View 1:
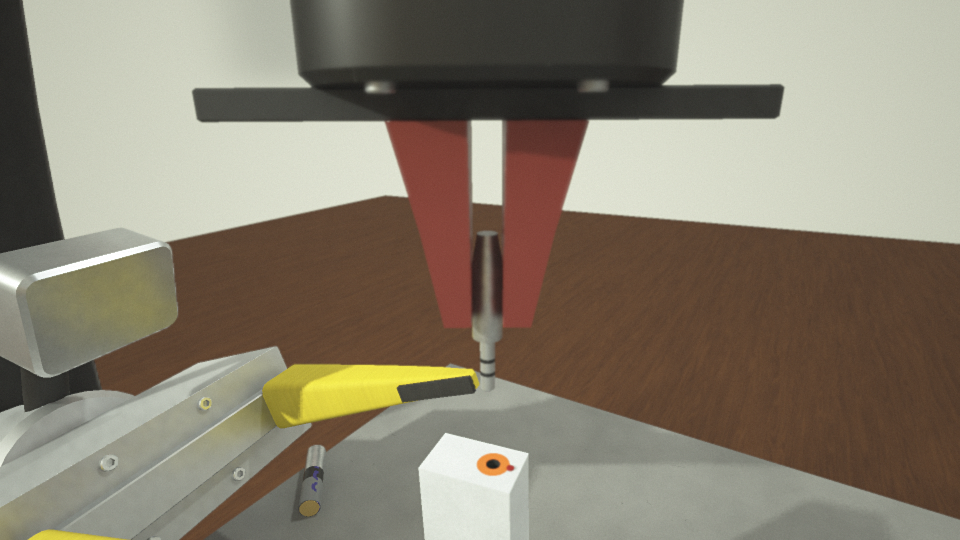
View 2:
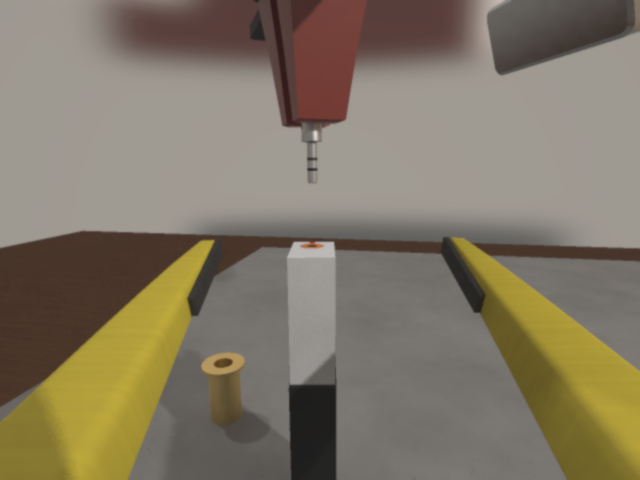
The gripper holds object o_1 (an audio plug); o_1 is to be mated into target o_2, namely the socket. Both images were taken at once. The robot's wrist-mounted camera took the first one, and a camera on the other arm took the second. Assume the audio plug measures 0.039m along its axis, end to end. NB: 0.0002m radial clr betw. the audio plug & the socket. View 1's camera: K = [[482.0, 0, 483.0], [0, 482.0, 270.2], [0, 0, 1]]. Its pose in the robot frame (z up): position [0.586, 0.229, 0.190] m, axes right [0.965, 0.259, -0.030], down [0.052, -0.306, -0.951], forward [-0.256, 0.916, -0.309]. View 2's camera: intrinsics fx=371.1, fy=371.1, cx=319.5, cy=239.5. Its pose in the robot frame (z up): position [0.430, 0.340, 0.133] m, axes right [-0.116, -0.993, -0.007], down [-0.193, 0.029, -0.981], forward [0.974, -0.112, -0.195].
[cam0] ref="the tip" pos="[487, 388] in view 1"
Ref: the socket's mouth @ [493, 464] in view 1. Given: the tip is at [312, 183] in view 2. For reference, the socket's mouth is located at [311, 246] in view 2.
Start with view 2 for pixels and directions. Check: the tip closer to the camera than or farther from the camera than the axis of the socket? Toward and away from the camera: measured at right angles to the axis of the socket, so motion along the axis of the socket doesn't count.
Closer
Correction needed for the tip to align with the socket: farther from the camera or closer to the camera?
Farther
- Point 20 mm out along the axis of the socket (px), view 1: [491, 396]
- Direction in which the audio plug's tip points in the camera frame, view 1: [0.01, 0.95, 0.31]
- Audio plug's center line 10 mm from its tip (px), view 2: [312, 153]
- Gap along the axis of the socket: 22.3 mm
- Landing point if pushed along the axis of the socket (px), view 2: [313, 246]
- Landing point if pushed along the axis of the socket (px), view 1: [490, 464]
